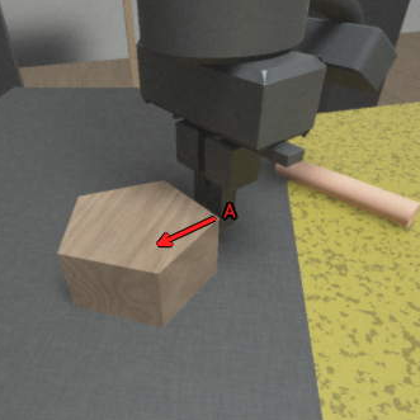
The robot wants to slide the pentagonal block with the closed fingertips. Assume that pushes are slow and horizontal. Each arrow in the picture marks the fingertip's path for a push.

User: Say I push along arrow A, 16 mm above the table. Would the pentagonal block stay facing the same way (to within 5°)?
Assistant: Yes.
